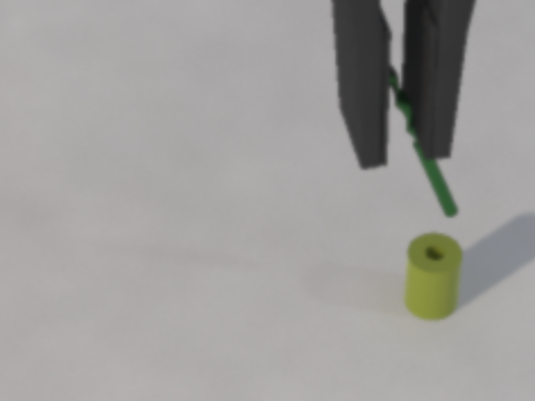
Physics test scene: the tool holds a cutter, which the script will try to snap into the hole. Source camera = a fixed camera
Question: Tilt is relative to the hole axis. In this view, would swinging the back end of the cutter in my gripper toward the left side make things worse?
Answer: Yes

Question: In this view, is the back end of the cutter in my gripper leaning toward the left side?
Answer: Yes

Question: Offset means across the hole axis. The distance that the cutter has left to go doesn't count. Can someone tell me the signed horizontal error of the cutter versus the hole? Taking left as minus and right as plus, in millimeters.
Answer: +2.7 mm

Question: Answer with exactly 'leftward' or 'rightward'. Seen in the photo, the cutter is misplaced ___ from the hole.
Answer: rightward

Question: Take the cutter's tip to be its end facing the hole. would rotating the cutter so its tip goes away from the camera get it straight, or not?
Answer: no

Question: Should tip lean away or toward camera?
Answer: toward
